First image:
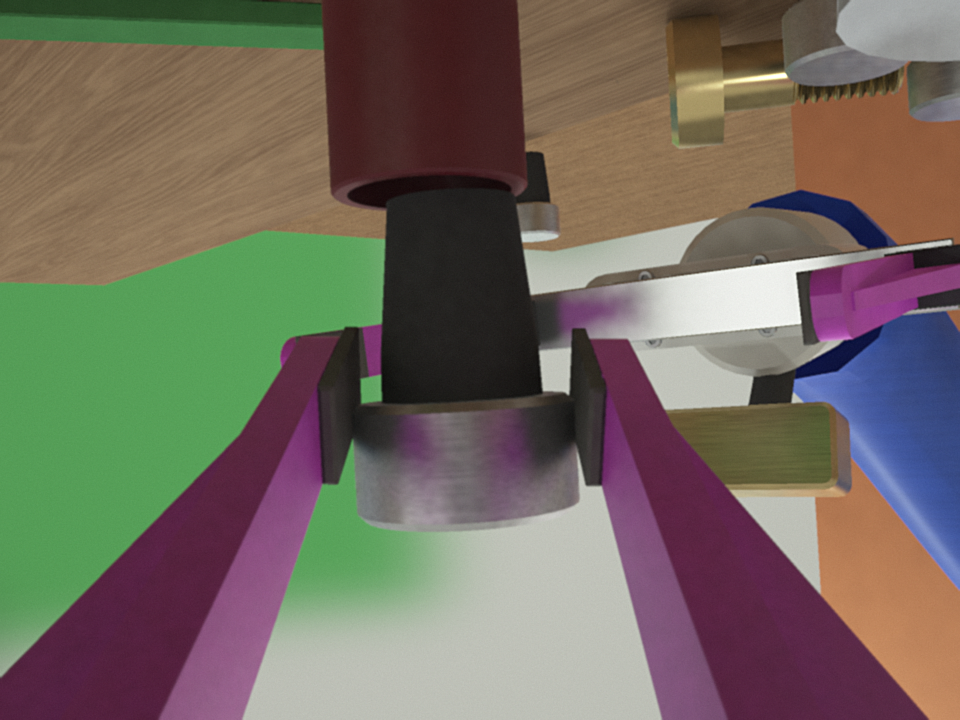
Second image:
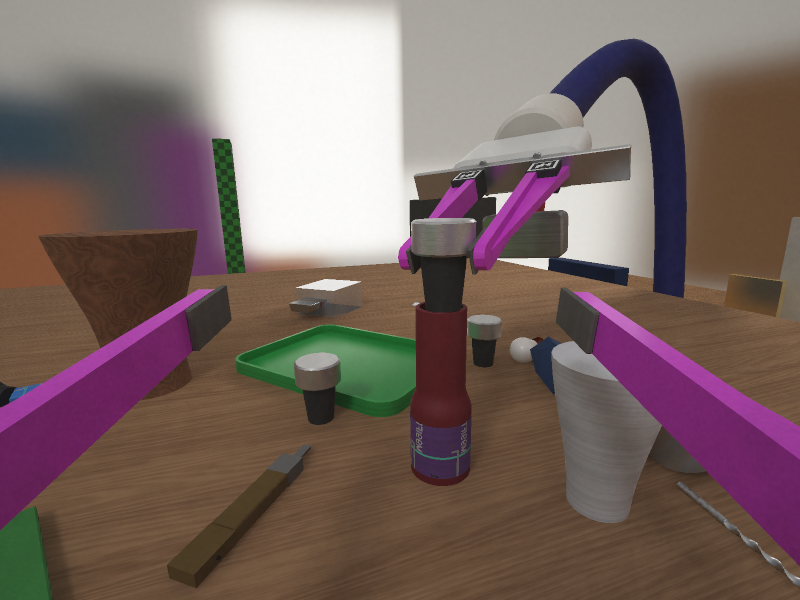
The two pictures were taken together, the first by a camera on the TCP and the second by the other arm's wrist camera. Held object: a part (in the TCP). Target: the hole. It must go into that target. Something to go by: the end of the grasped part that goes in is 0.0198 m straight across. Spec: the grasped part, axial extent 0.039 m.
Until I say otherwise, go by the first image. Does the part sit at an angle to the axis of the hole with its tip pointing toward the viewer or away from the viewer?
Toward
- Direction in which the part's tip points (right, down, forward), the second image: [0.03, 0.97, 0.25]
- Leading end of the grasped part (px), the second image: [443, 307]
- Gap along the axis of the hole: 0.4 mm
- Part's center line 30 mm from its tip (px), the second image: [443, 240]
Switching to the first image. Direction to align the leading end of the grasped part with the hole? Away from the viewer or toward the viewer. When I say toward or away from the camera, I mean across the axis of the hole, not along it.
Toward
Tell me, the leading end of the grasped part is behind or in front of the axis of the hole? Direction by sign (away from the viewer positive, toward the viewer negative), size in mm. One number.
2.8
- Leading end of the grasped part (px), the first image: [451, 200]
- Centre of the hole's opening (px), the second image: [441, 306]
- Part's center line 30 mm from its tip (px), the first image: [465, 440]
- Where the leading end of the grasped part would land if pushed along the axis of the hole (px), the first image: [450, 197]
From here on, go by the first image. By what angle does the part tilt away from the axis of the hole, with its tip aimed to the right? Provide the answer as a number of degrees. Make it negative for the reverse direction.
0
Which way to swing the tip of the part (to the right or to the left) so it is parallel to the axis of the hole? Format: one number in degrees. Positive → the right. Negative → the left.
0
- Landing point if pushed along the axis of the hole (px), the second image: [443, 308]
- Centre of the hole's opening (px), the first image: [429, 193]
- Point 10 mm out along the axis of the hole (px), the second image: [441, 284]
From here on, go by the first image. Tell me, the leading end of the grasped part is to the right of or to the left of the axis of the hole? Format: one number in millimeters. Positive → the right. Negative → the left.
2.6
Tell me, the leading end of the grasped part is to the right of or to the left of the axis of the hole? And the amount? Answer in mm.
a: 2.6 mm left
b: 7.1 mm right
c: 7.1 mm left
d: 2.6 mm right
d
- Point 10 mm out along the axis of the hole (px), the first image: [433, 275]
